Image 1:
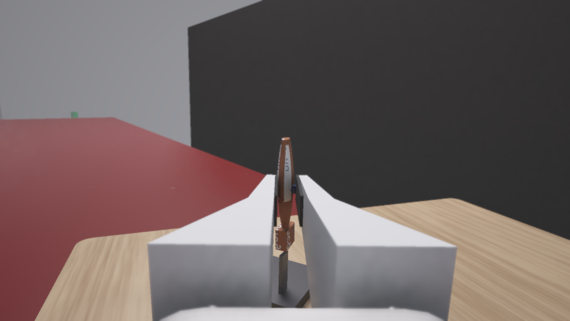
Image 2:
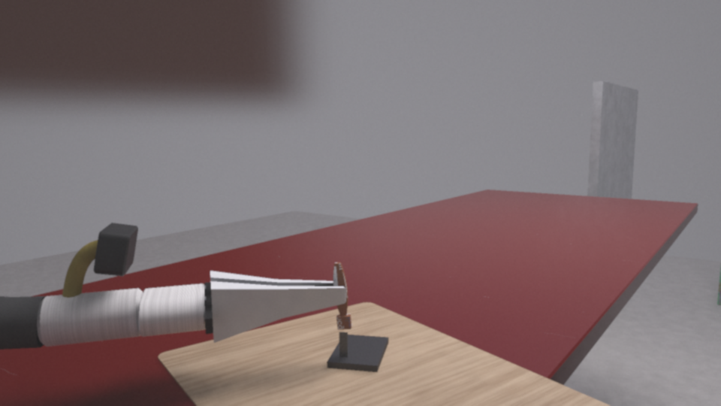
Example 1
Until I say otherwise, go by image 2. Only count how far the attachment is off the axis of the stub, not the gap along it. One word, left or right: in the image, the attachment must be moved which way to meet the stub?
left
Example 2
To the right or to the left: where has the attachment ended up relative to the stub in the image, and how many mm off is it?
To the right, 2 mm
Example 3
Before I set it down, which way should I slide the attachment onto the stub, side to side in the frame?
Left
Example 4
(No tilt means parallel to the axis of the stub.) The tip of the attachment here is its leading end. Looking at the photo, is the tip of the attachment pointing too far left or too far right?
It's pointing too far right.
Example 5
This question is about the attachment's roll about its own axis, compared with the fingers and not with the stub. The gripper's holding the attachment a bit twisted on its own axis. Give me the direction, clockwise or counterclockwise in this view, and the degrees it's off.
Clockwise, 23°
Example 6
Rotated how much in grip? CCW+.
-23°
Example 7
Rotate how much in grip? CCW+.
+23°
